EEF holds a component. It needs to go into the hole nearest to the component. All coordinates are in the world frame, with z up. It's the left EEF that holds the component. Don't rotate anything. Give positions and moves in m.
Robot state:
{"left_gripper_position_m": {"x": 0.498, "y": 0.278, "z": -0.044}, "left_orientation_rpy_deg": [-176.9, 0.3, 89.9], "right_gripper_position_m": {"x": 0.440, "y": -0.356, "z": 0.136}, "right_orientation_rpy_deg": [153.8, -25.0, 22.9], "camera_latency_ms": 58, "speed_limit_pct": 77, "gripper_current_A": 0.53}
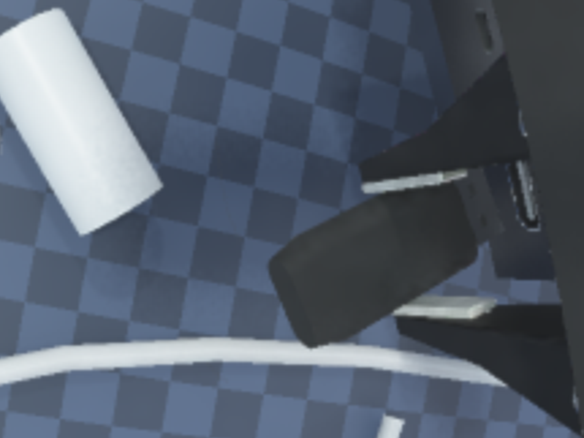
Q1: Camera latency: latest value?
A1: 58 ms
